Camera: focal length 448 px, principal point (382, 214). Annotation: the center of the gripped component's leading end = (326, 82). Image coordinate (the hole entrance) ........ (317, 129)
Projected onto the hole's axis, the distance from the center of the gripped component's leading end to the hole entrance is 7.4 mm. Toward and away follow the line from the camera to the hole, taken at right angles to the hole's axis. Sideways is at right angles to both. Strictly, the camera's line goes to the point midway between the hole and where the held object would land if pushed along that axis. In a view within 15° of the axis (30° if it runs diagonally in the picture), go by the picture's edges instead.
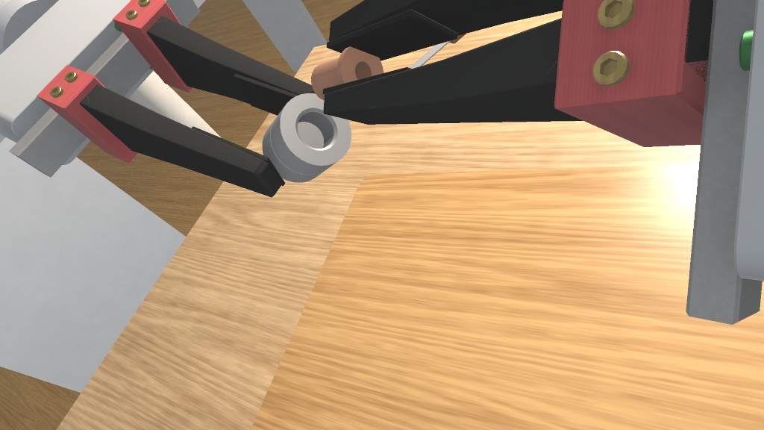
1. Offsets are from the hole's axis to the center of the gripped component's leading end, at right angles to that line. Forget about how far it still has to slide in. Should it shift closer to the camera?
Yes

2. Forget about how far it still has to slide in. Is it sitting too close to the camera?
No

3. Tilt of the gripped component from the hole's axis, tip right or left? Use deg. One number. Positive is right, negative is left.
-19

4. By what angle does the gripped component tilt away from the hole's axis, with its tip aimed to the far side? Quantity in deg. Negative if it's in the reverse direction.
2

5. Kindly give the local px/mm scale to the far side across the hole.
2.5

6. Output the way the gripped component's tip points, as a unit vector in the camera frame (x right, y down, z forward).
[-0.66, -0.06, 0.74]

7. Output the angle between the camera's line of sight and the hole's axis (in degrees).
30 degrees

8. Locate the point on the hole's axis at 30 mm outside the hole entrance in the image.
(354, 92)

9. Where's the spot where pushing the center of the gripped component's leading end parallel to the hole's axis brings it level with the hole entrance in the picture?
(318, 91)
